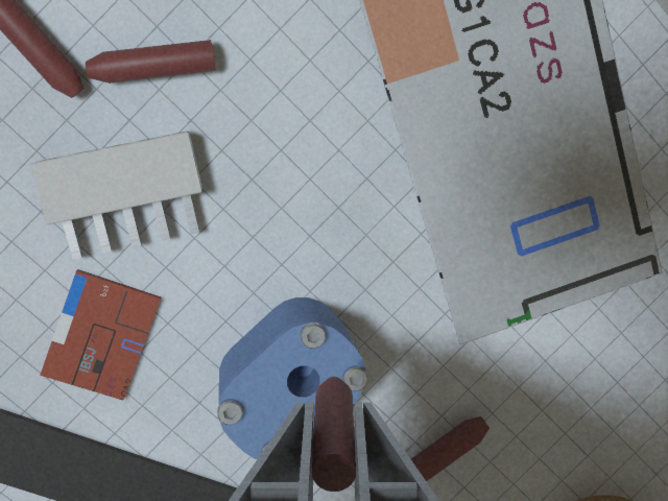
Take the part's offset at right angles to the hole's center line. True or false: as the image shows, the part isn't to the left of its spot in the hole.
True
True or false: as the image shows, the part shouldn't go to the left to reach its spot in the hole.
False
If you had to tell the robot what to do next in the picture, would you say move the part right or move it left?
I'd say move it left.
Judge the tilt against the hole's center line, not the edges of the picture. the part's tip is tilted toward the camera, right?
yes
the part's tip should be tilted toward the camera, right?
no
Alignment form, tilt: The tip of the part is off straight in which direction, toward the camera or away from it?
The tip is off straight by 5° toward the camera.
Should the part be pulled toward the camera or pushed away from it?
pushed
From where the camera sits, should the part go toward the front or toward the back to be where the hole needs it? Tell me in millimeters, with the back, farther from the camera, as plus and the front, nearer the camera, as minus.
+8 mm
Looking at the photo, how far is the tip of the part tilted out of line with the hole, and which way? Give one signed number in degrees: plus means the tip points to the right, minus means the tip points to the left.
10°
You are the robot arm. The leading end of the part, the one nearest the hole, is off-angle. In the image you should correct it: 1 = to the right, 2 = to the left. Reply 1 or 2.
2
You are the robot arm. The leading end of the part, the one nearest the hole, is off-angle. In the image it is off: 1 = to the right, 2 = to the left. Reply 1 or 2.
1
